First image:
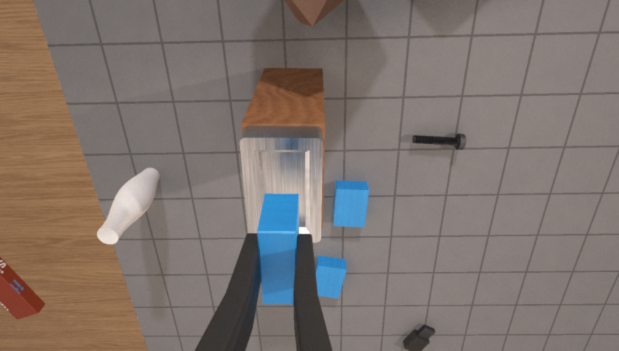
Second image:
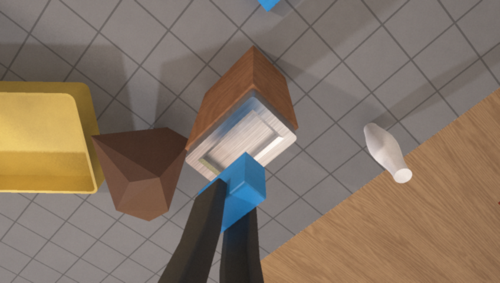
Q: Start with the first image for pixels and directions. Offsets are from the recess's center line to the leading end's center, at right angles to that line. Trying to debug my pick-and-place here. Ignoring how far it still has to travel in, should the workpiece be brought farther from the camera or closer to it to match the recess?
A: Farther
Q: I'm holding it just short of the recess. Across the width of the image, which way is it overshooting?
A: To the right.
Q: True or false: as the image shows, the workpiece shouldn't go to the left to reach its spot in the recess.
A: False
